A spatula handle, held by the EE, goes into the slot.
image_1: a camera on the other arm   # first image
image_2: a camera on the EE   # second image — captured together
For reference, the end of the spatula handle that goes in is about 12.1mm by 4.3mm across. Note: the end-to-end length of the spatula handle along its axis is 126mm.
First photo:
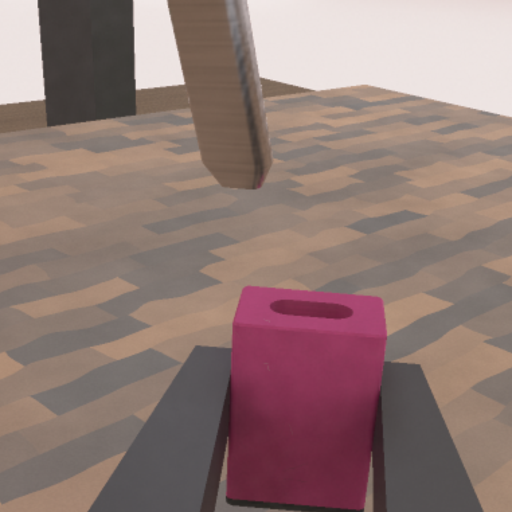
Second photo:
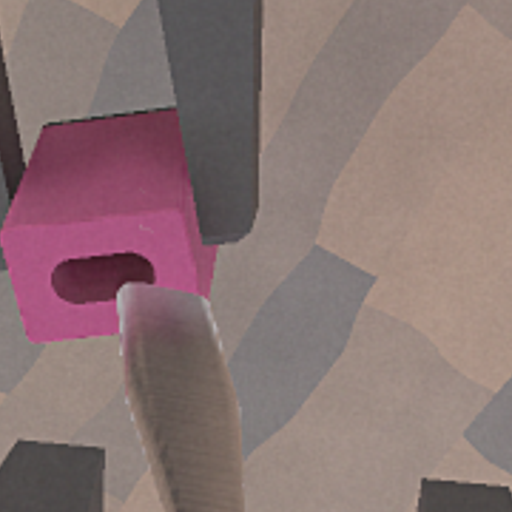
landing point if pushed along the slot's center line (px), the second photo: (179, 216)
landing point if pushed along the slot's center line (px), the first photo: (236, 320)
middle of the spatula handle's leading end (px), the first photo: (241, 184)
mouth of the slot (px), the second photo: (103, 278)
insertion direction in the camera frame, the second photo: [0.05, -0.56, 0.83]
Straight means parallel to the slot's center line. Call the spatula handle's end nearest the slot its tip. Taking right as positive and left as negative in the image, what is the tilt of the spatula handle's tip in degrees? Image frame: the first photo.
12°
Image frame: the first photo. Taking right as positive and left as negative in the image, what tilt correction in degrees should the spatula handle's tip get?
-12°
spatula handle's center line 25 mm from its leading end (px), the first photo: (210, 19)
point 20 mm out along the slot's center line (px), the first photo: (320, 198)
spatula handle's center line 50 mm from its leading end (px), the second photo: (187, 425)
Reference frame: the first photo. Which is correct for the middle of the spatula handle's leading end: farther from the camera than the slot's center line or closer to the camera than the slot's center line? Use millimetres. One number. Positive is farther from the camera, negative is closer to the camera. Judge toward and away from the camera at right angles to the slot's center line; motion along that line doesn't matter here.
-7.4
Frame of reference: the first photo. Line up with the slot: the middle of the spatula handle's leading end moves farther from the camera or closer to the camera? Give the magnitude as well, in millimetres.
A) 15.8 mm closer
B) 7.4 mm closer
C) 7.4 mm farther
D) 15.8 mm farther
C
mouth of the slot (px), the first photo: (311, 309)
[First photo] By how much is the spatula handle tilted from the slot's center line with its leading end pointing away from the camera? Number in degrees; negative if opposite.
11
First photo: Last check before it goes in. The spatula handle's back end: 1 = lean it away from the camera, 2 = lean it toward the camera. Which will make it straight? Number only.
1
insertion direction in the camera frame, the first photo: [-0.07, 0.88, 0.46]
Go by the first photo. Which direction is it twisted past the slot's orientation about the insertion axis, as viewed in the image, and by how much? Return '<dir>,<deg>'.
clockwise,23
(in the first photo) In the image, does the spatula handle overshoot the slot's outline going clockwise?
Yes.
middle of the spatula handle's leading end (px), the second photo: (162, 296)
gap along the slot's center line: 23.3 mm
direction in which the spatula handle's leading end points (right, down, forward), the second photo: [-0.12, -0.35, 0.93]
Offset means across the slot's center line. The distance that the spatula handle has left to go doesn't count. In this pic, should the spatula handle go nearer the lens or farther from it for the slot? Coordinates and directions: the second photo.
Farther
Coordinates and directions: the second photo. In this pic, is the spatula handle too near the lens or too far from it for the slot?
Too near
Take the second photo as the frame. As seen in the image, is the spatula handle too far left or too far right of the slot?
Too far right
